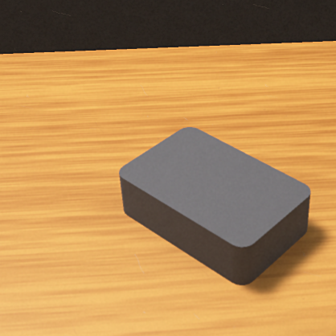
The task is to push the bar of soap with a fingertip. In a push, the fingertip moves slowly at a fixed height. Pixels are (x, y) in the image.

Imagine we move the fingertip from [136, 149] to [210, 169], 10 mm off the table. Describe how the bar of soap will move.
It slides, and turns clockwise by about 15° (seen from above).
